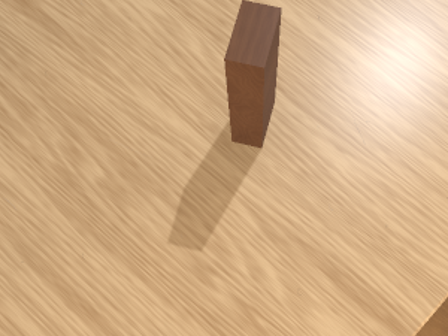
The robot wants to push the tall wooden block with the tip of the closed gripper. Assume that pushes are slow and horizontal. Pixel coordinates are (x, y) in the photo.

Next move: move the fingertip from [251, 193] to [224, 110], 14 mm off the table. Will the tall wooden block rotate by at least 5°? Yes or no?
Yes
